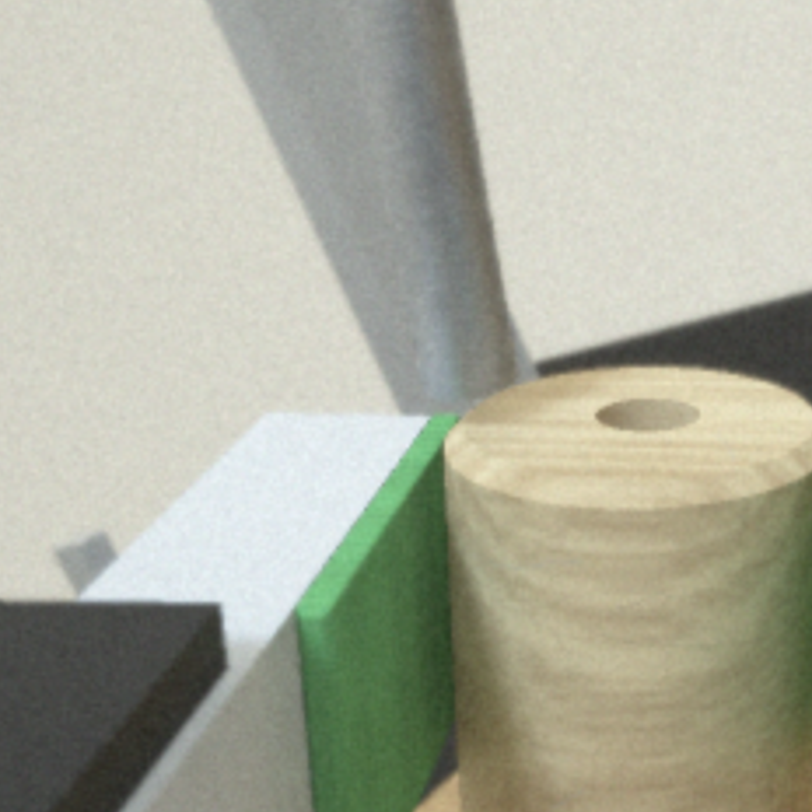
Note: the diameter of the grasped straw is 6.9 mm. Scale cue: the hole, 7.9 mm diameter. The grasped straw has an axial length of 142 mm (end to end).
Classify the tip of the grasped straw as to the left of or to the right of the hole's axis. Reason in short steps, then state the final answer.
Leading end at (471, 381), hole at (648, 414)
Gap along the axis ≈ 2.7 mm
Pushed straight in, it lands at (472, 416)
Its miss has a component of 175.4 px to the left
Scale that way ≈ 13.71 px/mm
Offset = 175.4 / 13.71 = 12.8 mm
Answer: Left

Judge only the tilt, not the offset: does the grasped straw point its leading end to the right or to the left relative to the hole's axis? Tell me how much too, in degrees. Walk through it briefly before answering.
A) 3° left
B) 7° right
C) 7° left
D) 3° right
Leading end at (471, 381)
20 mm back along its center line: (422, 116)
If it were straight, that would be at (460, 110)
The difference has a component of 36.8 px to the left
At about 15.12 px/mm, that's 36.8 / 15.12 = 2.4 mm
Its tail end leans asin(2.4 / 20) = 7° that way, so its leading end points to the right
Answer: B

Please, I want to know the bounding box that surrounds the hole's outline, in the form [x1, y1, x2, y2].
[595, 398, 700, 431]

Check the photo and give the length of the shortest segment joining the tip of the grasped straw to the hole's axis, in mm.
12.8
